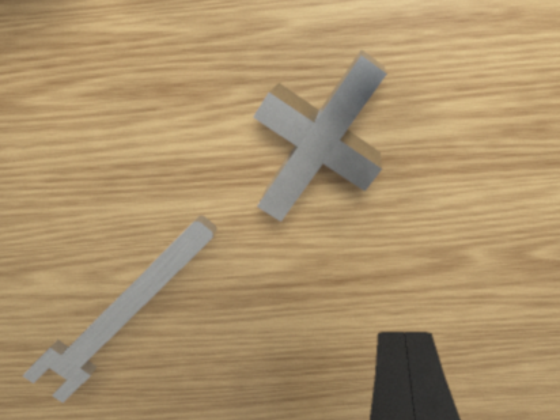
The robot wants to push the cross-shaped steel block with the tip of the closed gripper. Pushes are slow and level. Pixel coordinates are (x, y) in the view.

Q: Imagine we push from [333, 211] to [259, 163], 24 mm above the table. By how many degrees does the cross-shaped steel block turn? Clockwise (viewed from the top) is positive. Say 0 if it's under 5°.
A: 35
